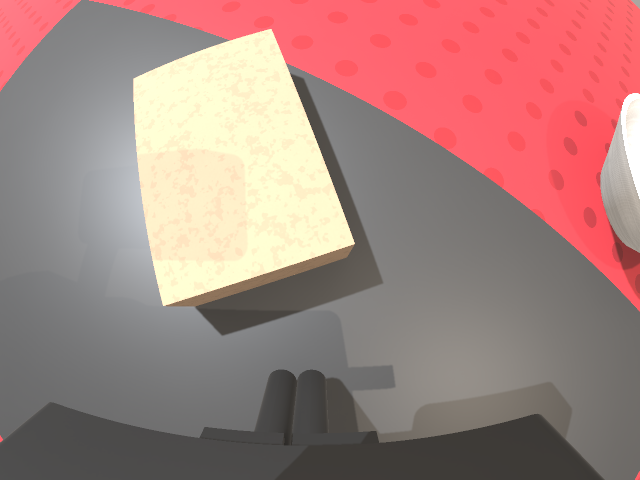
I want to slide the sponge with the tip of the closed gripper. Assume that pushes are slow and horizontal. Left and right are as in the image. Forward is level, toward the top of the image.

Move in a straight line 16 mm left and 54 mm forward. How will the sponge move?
It slides along with almost no turn.
